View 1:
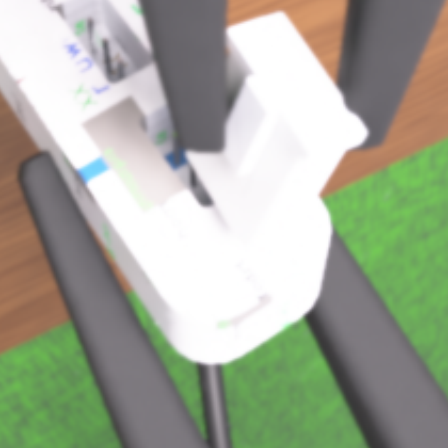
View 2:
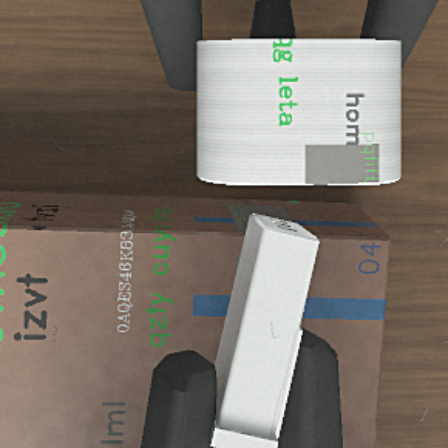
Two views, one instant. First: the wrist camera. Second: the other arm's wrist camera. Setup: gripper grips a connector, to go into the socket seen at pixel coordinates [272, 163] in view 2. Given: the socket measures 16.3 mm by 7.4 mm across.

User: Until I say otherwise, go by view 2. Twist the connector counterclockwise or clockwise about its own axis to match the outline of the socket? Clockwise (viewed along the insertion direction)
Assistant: counterclockwise
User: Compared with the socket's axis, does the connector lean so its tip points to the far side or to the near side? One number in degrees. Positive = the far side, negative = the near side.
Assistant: 6
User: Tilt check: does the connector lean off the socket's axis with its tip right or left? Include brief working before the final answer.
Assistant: Tip at (282, 224)
20 mm back along its center line: (245, 387)
If it were straight, that would be at (282, 387)
The difference has a component of 37.4 px left
At about 8.24 px/mm, that's 37.4 / 8.24 = 4.5 mm
Its rear end leans asin(4.5 / 20) = 13° that way, so its tip points right
Answer: right
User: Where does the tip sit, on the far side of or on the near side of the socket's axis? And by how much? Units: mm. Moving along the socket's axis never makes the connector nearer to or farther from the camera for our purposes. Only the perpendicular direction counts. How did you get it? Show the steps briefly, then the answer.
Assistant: View 2: tip at (282, 224), socket at (272, 163)
View 1: tip at (237, 194), socket at (192, 151)
Let g be the gap along the axis, d the offset away from view 2's camera, and s the offset to the right in view 2
s ≈ 1.3 mm
In view 2 it looks 7.5 mm out along the axis: 0.99 g - 0.11 d = 7.5
In view 1 it looks -5.6 mm out along the axis: 0.49 g + 0.71 d - 0.5 s = -5.6
Solving: g = 6.3 mm, d = -11.3 mm
Answer: near side, 11.3 mm
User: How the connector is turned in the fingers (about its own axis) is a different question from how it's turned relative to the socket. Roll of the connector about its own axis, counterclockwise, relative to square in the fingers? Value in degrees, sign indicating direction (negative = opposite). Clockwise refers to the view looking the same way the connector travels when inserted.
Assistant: 29
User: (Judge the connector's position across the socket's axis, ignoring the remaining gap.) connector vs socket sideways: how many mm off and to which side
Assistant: 1.3 mm, right
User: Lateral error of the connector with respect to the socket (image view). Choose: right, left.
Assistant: Right
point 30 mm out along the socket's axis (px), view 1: (187, 18)
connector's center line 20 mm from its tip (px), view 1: (283, 104)
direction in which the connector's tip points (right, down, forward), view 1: [-0.23, 0.56, 0.80]
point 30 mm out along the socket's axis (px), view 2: (272, 383)
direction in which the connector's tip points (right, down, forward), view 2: [0.23, -0.97, 0.08]
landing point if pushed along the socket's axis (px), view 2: (282, 173)
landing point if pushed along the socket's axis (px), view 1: (236, 217)
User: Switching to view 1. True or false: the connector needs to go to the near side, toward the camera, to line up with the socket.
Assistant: False
